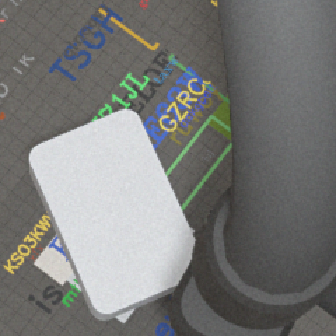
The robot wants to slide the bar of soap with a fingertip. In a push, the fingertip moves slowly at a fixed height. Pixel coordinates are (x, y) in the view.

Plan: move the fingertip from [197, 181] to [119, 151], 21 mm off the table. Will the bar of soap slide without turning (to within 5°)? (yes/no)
no

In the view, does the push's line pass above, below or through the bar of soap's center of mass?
Above it

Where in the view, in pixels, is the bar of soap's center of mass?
[114, 215]

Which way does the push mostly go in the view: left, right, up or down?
left
